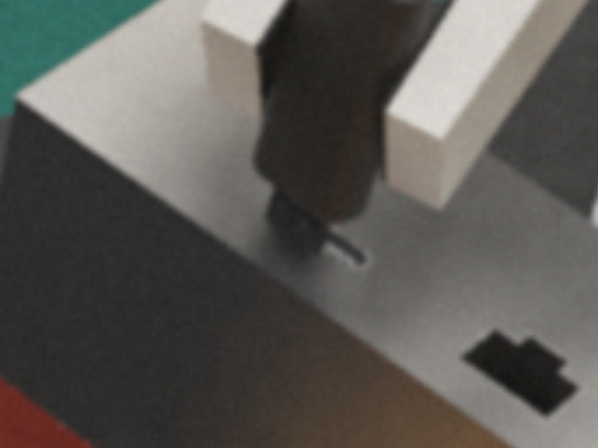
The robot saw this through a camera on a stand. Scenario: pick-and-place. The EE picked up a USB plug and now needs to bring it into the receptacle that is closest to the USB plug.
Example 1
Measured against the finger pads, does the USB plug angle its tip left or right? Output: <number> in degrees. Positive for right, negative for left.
0
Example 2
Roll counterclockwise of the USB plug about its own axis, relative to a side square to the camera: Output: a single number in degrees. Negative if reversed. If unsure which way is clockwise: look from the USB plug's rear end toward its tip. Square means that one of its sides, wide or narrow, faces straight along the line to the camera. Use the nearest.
-30
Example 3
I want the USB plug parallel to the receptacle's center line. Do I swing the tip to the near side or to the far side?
far side
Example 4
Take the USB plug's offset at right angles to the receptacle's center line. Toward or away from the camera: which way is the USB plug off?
Toward the camera
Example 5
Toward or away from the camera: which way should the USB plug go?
Away from the camera
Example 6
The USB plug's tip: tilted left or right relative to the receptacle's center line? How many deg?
0°
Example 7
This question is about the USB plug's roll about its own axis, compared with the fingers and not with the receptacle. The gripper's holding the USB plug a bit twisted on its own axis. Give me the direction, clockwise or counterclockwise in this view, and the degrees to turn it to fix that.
Counterclockwise, 13°
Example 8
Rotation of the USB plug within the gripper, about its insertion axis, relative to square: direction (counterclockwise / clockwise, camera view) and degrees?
clockwise, 13°
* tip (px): (293, 234)
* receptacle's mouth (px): (333, 243)
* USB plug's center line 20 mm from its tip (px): (335, 94)
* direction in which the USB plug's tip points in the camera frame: [-0.19, 0.70, 0.69]
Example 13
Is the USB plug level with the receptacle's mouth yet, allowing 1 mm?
yes
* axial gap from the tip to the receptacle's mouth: 0.8 mm
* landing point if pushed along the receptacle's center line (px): (292, 239)
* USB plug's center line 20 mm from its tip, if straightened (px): (333, 101)
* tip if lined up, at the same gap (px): (335, 238)
